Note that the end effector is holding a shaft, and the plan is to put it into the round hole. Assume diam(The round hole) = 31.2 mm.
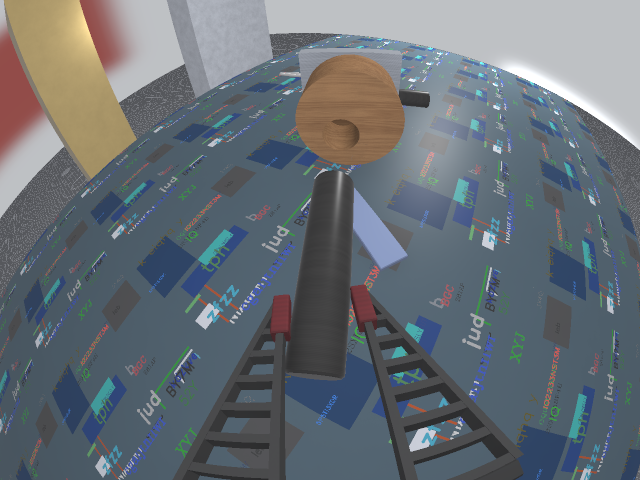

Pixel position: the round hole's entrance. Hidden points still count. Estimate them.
(340, 135)

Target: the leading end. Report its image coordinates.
(333, 184)

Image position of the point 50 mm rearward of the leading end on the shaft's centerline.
(327, 250)

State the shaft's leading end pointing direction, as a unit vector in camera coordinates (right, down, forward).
[0.10, -0.81, 0.58]

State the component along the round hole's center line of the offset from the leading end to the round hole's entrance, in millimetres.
67.1 mm

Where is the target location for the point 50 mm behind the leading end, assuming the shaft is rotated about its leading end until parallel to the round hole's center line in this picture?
(327, 250)

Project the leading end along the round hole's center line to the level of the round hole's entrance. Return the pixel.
(338, 131)

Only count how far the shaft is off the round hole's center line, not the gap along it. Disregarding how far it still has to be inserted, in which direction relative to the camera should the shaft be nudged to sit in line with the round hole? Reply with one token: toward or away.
away

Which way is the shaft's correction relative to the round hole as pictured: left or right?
Right

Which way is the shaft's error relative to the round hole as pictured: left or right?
Left
